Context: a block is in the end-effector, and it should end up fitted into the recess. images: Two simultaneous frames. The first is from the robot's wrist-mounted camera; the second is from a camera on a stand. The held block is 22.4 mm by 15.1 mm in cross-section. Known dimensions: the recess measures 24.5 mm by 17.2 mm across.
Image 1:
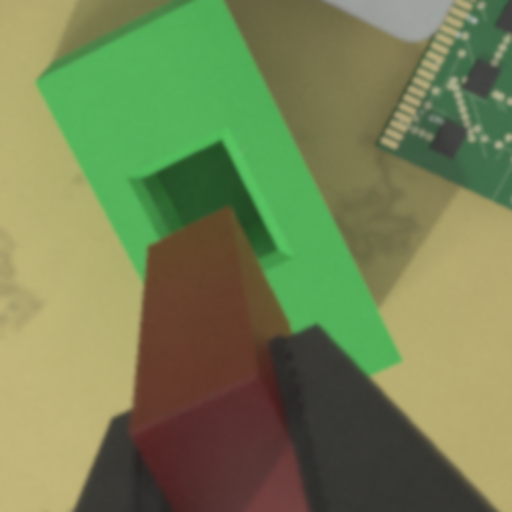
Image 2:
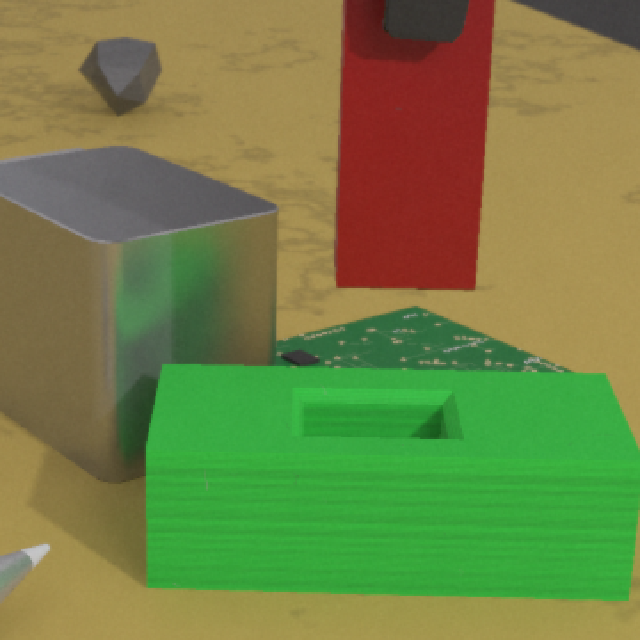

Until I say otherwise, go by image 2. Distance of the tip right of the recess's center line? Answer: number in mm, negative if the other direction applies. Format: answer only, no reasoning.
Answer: 4
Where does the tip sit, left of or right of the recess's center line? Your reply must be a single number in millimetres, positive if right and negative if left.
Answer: 4
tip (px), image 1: (218, 283)
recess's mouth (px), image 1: (210, 217)
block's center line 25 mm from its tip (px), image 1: (225, 346)
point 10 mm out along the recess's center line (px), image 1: (212, 233)
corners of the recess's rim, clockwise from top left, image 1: (140, 181), (222, 141), (279, 253), (198, 291)
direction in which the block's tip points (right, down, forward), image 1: [0.03, -0.18, 0.98]
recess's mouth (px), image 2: (375, 412)
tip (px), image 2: (402, 274)
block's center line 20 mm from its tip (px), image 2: (408, 155)
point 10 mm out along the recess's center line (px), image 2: (377, 358)
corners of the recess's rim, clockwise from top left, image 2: (303, 391), (442, 394), (451, 434), (303, 431)
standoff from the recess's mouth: 25 mm
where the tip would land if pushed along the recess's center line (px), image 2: (395, 415)
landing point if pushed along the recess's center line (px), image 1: (213, 235)
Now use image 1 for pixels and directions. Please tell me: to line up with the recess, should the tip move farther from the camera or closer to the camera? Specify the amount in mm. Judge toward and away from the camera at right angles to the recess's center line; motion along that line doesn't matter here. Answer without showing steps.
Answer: 4 mm closer
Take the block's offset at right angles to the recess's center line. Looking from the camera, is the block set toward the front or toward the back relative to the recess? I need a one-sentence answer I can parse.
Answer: It is set toward the back.
